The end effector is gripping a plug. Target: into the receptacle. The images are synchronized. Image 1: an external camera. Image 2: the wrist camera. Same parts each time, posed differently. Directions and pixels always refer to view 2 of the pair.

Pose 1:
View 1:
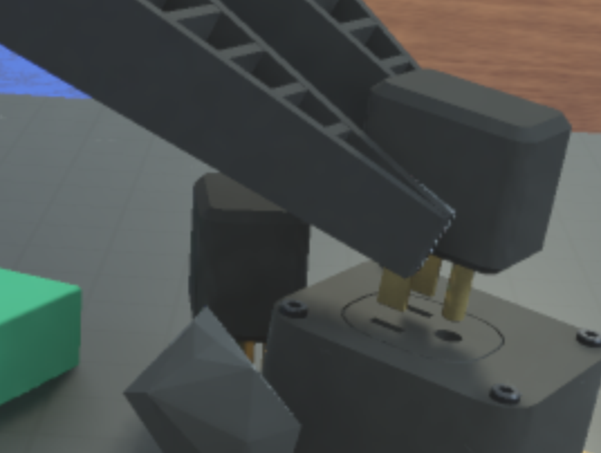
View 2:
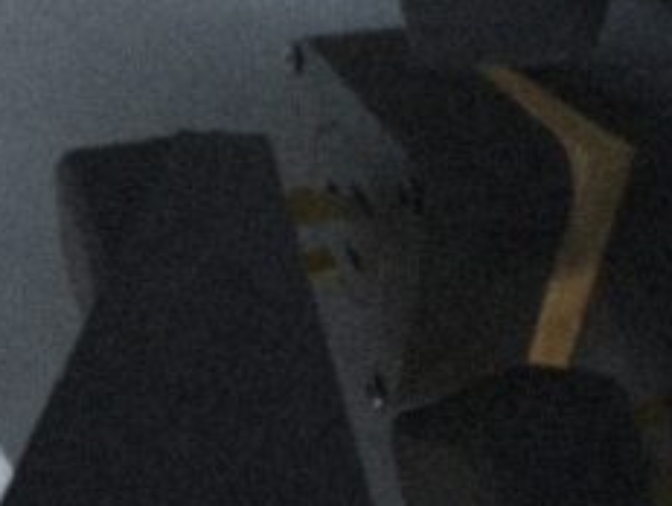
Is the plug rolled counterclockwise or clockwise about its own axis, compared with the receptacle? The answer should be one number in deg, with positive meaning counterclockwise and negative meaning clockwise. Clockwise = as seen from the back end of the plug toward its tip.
0

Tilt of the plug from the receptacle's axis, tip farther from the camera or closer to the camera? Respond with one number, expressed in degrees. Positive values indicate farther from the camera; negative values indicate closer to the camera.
0

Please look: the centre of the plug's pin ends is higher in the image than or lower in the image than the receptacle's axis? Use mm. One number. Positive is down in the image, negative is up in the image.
0
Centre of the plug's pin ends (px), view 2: [325, 216]
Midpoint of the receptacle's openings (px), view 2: [345, 213]
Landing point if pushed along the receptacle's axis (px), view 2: [345, 213]

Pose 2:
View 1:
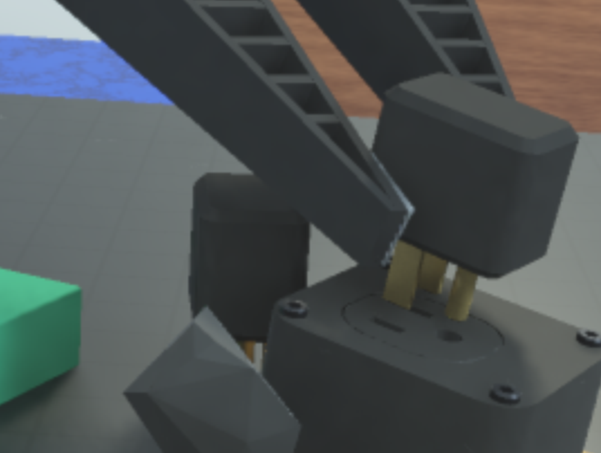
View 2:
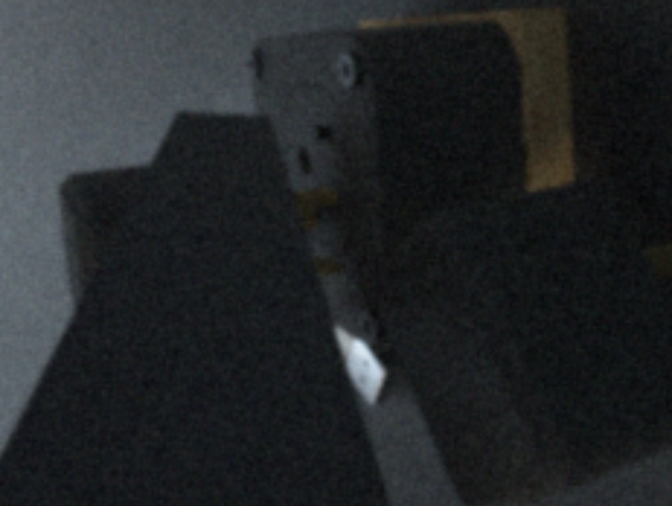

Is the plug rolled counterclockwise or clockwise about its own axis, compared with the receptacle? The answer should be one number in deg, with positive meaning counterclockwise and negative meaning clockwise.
-2

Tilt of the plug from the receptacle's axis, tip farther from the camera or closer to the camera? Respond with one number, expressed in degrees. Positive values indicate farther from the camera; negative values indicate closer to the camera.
-2

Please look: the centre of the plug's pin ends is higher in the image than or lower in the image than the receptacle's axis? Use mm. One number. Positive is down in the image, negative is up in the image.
11
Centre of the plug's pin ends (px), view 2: [326, 223]
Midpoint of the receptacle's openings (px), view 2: [316, 165]
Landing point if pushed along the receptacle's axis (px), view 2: [328, 223]

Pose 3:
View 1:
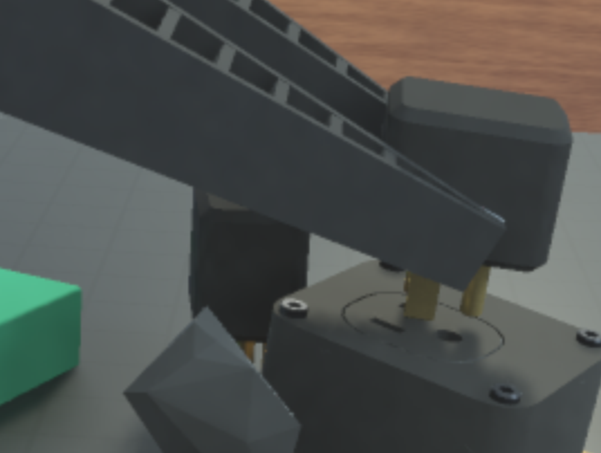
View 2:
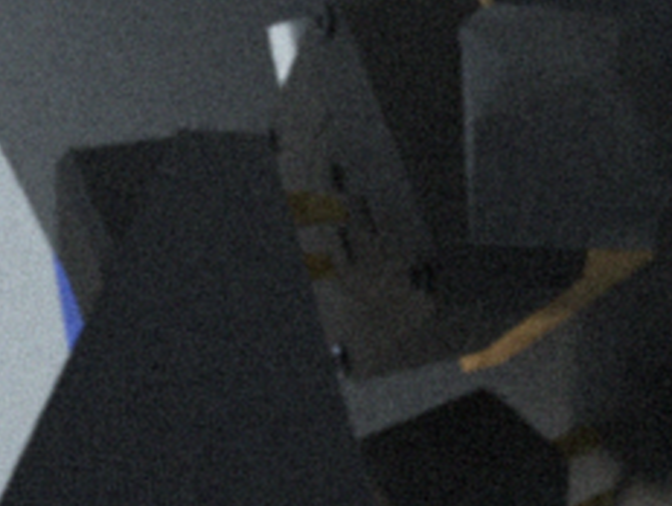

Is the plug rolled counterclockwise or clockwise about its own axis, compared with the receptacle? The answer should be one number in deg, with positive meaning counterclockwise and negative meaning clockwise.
29

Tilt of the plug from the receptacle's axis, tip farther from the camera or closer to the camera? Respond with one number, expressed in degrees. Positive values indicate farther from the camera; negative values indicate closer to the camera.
3

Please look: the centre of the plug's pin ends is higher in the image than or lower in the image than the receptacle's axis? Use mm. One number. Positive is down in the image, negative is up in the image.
2
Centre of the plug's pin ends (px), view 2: [324, 219]
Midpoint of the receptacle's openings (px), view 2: [347, 206]
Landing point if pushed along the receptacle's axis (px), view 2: [336, 217]

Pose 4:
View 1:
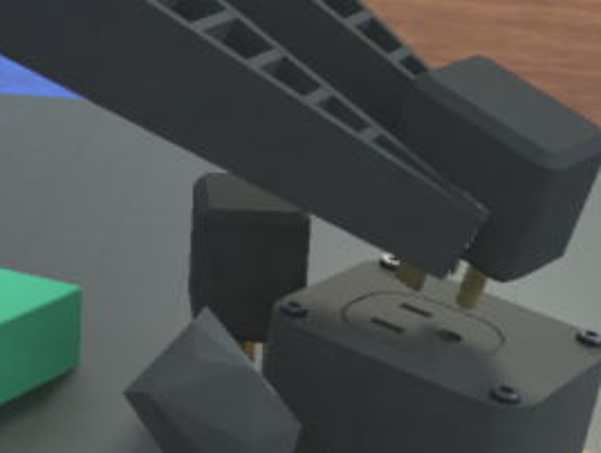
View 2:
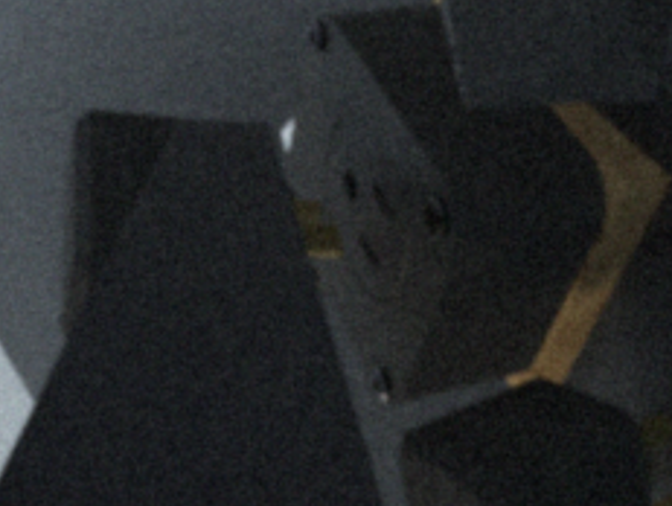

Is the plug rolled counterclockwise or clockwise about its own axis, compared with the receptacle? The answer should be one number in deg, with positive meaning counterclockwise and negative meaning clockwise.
-6

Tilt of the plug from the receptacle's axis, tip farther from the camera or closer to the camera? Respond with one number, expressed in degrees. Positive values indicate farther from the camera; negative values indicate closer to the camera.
-2

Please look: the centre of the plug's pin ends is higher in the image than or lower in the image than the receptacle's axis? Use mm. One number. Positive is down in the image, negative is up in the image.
5
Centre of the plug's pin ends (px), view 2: [324, 239]
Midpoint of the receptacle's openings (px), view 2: [363, 206]
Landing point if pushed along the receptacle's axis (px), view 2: [357, 233]
